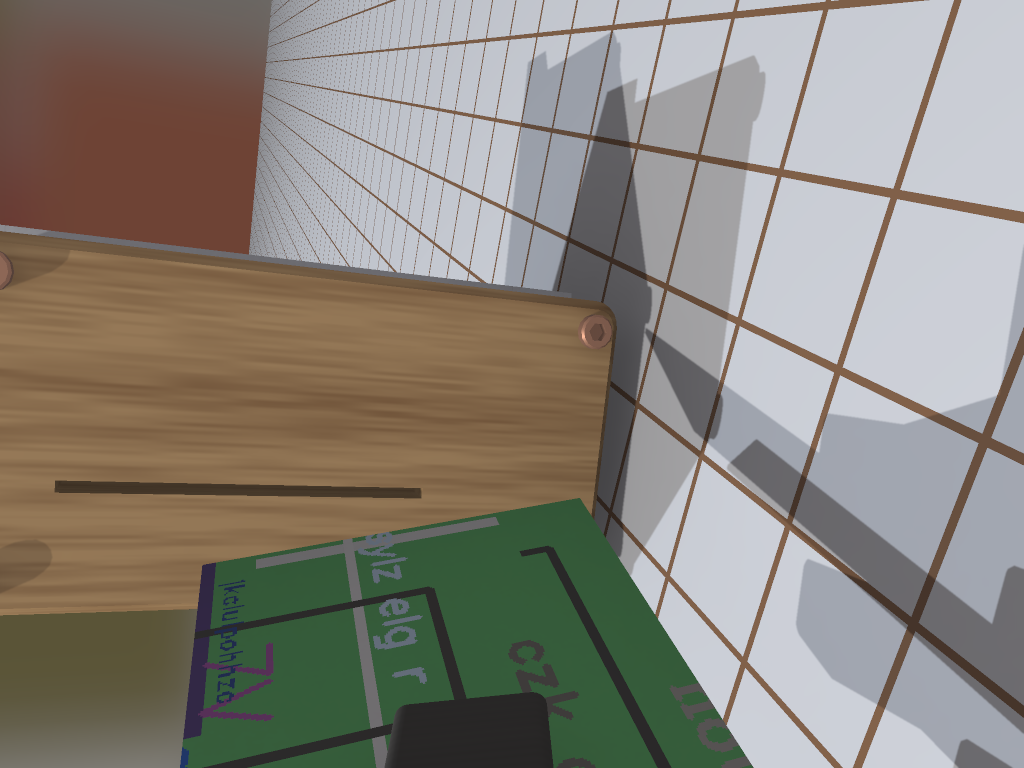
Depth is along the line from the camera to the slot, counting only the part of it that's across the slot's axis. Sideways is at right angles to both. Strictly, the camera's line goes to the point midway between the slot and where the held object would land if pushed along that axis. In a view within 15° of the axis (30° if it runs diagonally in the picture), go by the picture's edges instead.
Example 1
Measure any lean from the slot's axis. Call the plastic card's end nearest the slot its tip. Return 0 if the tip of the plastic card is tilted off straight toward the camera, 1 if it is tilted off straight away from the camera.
0

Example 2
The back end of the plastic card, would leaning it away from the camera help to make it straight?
No

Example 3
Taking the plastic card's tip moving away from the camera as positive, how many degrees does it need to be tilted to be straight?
13°

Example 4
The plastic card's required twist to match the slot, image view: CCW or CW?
CW

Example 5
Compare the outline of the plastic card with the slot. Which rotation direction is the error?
Counterclockwise

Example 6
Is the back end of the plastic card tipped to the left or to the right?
left

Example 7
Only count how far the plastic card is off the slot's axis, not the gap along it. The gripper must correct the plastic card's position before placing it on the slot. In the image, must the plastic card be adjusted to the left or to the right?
To the left

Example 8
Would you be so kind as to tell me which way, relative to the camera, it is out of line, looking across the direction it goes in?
Away from the camera

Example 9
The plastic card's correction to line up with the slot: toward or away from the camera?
Toward
